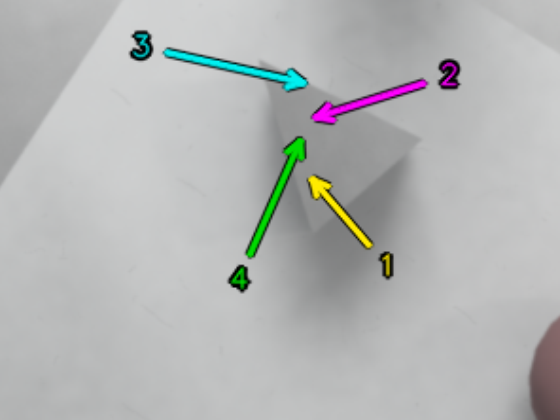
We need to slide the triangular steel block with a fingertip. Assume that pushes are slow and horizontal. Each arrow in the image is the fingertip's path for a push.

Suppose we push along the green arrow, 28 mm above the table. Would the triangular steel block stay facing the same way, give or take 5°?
No
